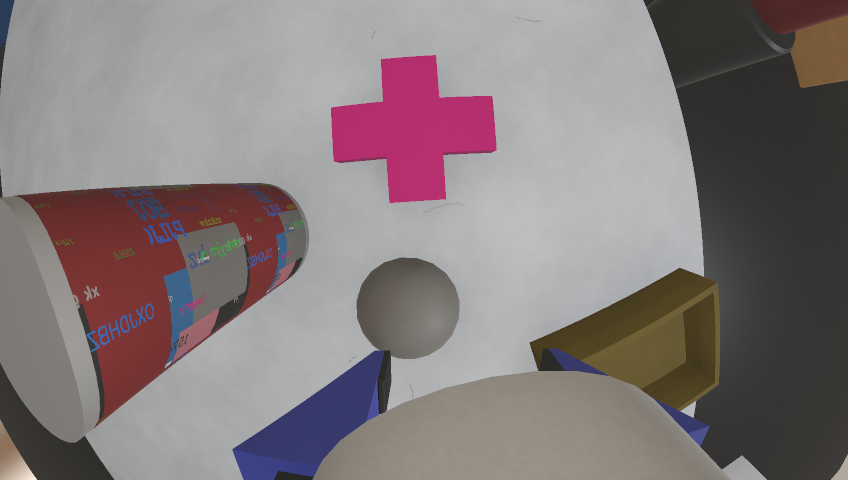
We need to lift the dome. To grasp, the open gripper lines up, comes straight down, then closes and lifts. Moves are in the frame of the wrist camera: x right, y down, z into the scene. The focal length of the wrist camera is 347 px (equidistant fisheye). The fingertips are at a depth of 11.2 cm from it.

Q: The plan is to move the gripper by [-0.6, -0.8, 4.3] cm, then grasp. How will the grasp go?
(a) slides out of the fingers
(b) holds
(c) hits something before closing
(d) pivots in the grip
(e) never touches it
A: c

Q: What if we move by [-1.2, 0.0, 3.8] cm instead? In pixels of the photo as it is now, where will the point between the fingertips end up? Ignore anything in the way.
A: [430, 337]

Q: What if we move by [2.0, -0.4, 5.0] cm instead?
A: [495, 320]
